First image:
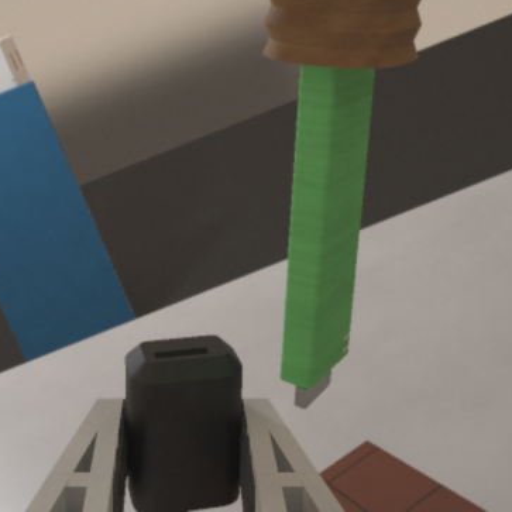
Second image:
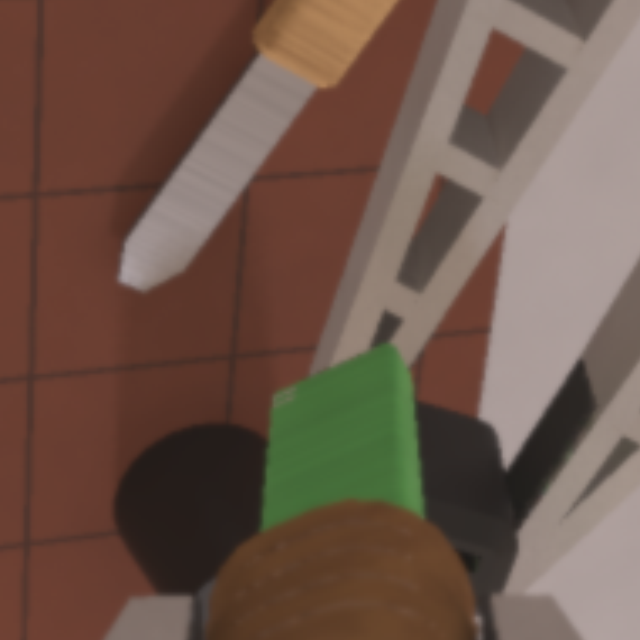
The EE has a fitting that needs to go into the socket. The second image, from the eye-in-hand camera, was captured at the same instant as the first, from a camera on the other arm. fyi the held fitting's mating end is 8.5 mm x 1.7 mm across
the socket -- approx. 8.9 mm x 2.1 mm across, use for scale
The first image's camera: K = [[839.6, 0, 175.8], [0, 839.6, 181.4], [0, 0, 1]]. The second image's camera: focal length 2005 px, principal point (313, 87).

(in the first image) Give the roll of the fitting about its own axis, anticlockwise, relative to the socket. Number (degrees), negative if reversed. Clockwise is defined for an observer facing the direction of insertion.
44

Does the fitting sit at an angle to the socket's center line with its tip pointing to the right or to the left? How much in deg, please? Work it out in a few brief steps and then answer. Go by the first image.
Tip at (312, 395)
50 mm back along its center line: (340, 53)
If it were straight, that would be at (330, 52)
The difference has a component of 8.8 px to the right
At about 7.88 px/mm, that's 8.8 / 7.88 = 1.1 mm
Its tail end leans asin(1.1 / 50) = 1° that way, so its tip points to the left
Answer: 1 degree left

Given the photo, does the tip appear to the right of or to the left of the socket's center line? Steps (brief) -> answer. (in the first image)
Tip at (312, 395), socket at (181, 352)
Gap along the axis ≈ 0.2 mm
Pushed straight in, it lands at (312, 396)
Its miss has a component of 131.7 px to the right
Scale that way ≈ 6.53 px/mm
Offset = 131.7 / 6.53 = 20.2 mm
Answer: right

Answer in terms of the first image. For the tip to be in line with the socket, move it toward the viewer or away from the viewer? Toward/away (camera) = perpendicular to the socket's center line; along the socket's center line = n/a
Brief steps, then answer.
The first image: tip at (312, 395), socket at (181, 352)
The second image: tip at (341, 369), socket at (438, 553)
Let g be the gap along the axis, d the offset away from the first image's camera, and s the offset to the right in the first image
s ≈ 20.2 mm
In the first image it looks -6.0 mm out along the axis: 0.88 g + 0.47 d - 0.04 s = -6.0
In the second image it looks -7.7 mm across the axis (right is positive): -0.66 d - 0.75 s = -7.7
Solving: g = 0.1 mm, d = -11.3 mm
Answer: away
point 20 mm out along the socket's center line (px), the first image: (181, 236)
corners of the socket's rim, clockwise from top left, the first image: (153, 352), (207, 347), (210, 353), (155, 358)
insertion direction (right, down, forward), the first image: [0.00, 0.96, 0.29]
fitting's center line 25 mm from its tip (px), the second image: (341, 476)
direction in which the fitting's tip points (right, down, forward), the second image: [0.01, -0.24, 0.97]
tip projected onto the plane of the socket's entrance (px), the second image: (341, 369)

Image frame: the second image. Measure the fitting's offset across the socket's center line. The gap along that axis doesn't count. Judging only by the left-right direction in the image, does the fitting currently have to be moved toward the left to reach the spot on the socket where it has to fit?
No

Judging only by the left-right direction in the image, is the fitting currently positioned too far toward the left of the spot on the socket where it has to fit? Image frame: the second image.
Yes

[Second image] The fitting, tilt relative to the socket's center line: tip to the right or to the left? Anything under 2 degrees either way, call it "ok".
ok

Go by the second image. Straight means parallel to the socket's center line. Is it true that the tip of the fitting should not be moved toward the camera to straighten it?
No

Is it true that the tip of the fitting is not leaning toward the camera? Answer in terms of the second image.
Yes
